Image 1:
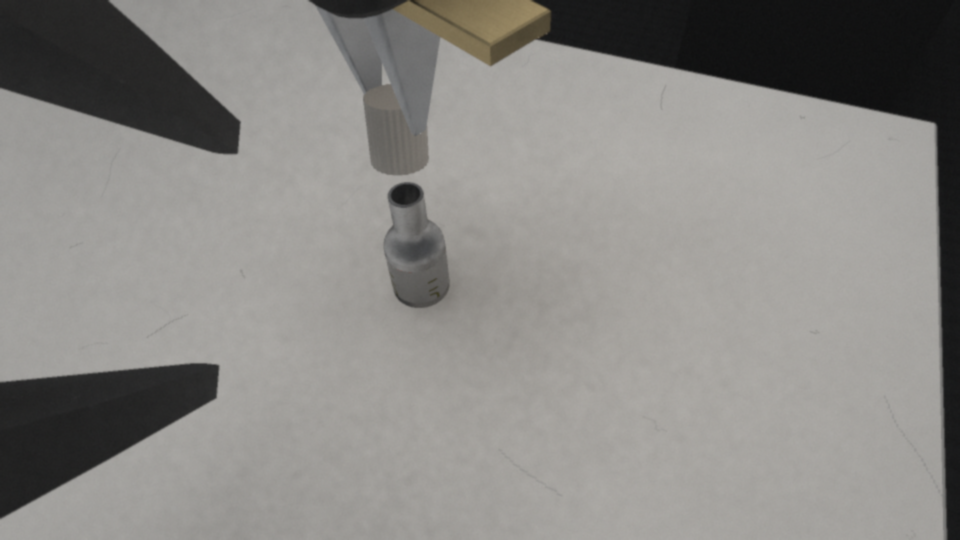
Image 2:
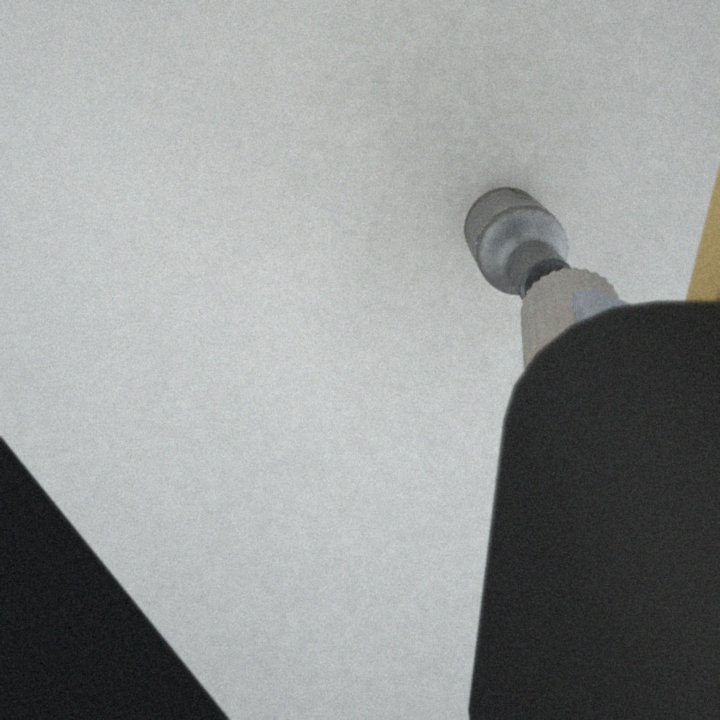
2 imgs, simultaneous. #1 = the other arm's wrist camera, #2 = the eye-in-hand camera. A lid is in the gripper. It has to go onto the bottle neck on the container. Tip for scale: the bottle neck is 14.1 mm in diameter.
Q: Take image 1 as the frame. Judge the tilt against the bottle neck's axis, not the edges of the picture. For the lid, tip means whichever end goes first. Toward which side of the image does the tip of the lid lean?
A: Left
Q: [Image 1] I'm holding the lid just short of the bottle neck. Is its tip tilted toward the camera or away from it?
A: Toward the camera.
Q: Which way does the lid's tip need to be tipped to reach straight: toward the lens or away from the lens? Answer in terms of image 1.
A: Away from the lens, by 11°.
